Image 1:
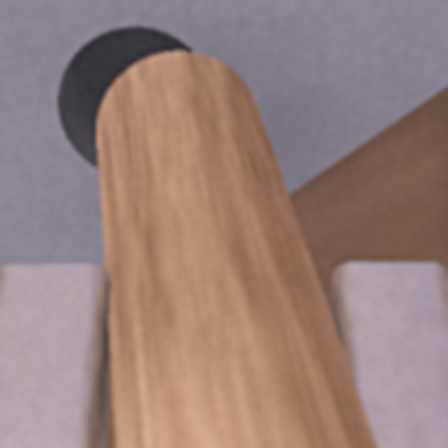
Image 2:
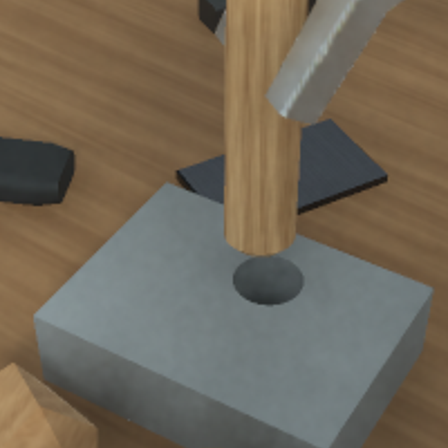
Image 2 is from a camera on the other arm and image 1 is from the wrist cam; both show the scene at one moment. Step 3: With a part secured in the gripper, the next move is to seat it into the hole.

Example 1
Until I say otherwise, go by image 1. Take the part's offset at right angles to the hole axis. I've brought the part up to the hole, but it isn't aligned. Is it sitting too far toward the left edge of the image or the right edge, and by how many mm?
The right edge, 4 mm

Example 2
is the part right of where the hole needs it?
yes

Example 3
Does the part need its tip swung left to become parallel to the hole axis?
No

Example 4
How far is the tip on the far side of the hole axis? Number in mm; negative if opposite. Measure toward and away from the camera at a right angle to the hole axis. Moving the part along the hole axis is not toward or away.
-1

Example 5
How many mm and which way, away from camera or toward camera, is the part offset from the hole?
1 mm toward the camera.

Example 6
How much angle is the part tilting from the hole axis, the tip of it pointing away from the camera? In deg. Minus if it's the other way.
-2
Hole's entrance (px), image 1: [135, 103]
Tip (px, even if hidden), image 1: [177, 123]
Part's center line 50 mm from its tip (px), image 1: [226, 367]
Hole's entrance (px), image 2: [268, 279]
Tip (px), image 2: [259, 241]
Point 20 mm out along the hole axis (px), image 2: [271, 212]
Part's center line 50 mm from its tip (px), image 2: [266, 33]
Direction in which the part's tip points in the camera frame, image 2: [-0.04, 0.79, 0.62]
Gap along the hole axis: 8 mm
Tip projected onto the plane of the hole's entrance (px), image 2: [258, 267]
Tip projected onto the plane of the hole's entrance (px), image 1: [180, 101]
